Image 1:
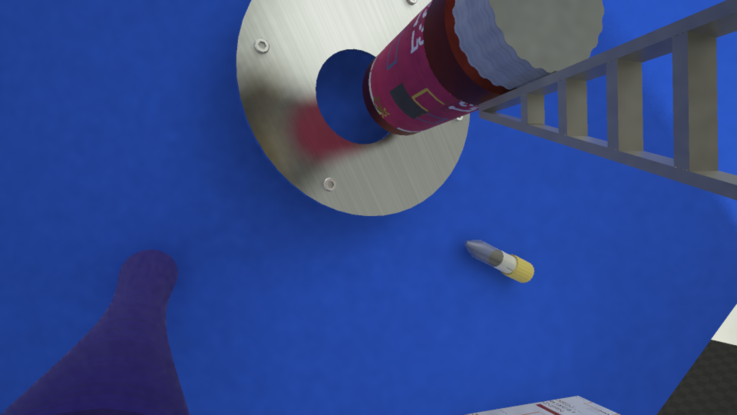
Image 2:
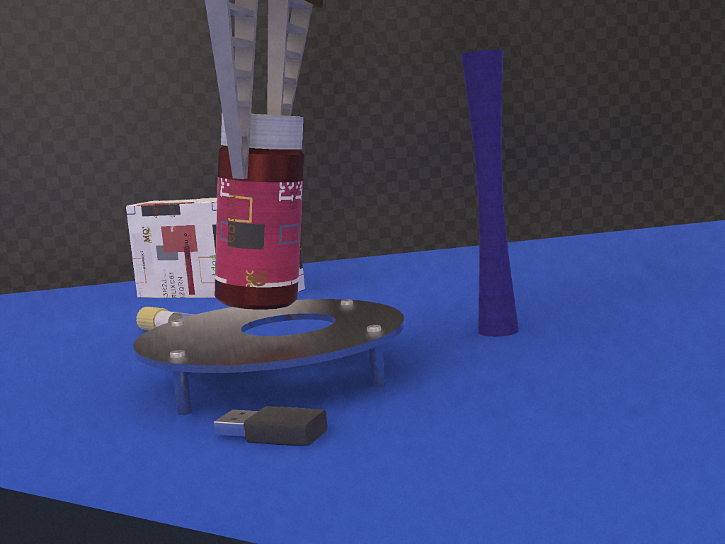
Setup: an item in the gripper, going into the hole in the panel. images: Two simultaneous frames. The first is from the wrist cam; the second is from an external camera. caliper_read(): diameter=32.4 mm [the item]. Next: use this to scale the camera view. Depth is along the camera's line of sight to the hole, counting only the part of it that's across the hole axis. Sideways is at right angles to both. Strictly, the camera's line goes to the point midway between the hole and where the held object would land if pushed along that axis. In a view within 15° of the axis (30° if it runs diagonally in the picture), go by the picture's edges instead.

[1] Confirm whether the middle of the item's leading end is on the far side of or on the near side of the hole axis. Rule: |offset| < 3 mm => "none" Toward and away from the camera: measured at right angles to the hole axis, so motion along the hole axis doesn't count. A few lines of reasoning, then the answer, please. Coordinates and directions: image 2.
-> Image 2: leading end at (256, 301), hole at (288, 324)
Image 1: leading end at (400, 94), hole at (360, 96)
Let g be the gap along the axis, d the offset away from image 2's camera, and s the offset to the right in image 2
s ≈ -11.5 mm
In image 2 it looks 10.2 mm out along the axis: 0.98 g + 0.22 d = 10.2
In image 1 it looks 6.9 mm across the axis (down is positive): 0.98 d - 0.2 s = 6.9
Solving: g = 9.4 mm, d = 4.7 mm
Answer: Far side
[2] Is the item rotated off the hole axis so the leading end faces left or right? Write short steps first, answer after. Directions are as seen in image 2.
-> Leading end at (256, 301)
50 mm back along its center line: (260, 174)
If it were straight, that would be at (242, 174)
The difference has a component of 17.8 px right
At about 2.62 px/mm, that's 17.8 / 2.62 = 6.8 mm
Its rear end leans asin(6.8 / 50) = 8° that way, so its leading end points left
Answer: Left
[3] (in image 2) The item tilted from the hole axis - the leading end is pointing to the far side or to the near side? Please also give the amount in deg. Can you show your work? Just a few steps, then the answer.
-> If it were straight, the item would be seen about 79° from end-on
It's seen about 77° from end-on
Its rear end leans 79 - 77 = 2° to the near side, so its leading end points to the far side
Answer: 2° to the far side
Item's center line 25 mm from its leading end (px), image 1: (432, 73)
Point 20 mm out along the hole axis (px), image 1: (386, 81)
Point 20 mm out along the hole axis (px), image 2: (283, 273)
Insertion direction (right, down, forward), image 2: [0.08, 0.98, 0.16]
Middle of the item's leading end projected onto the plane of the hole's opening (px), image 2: (258, 324)
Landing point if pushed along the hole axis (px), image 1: (387, 100)
